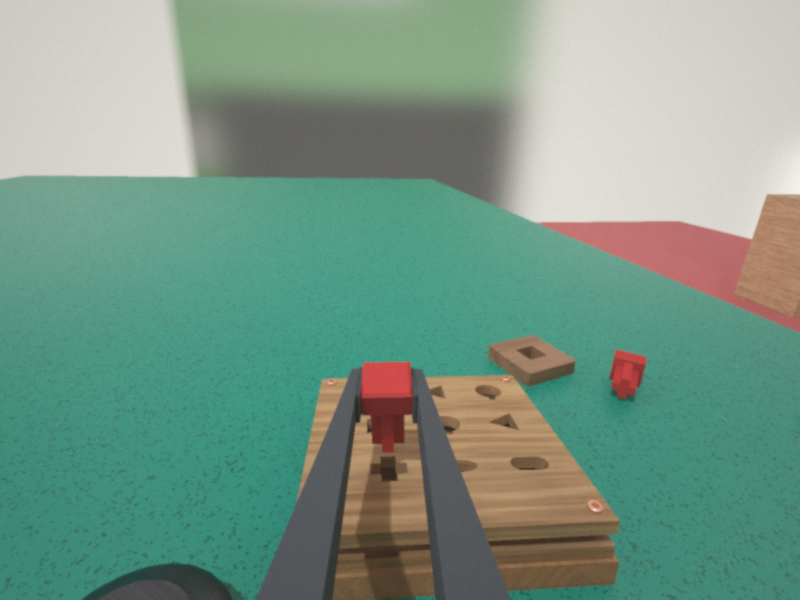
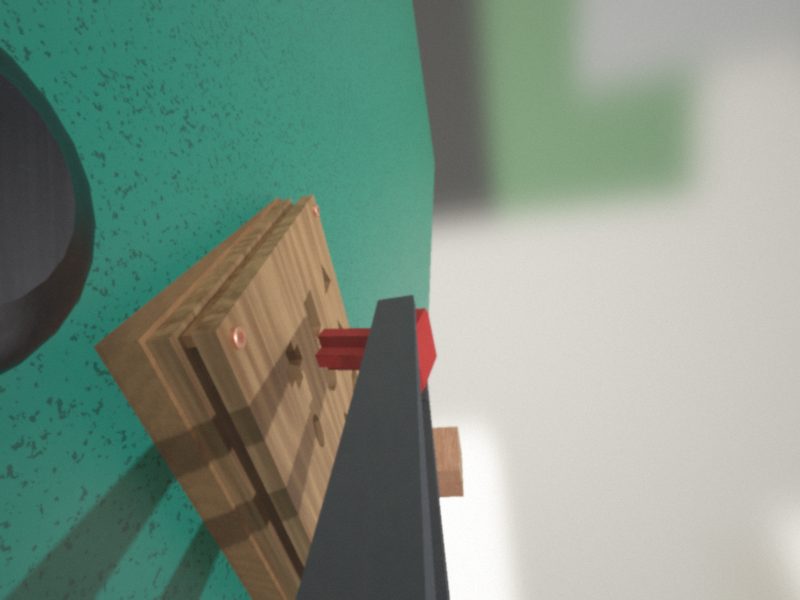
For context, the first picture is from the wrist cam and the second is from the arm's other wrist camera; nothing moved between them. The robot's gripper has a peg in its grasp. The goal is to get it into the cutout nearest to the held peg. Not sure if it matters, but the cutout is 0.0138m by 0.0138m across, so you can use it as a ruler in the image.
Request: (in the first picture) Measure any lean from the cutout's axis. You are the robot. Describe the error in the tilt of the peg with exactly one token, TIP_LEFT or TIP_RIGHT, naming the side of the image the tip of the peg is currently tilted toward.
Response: TIP_RIGHT

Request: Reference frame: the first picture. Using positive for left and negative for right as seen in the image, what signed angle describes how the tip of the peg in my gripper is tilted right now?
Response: -2°

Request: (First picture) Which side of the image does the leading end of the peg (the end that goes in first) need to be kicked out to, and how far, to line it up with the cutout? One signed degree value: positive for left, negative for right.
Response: 2°

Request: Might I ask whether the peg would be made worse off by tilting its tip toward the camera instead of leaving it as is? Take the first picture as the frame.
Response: No

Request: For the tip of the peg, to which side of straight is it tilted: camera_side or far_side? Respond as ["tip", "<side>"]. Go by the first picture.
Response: ["tip", "far_side"]

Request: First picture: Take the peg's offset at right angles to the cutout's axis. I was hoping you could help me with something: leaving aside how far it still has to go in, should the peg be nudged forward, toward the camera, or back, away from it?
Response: forward
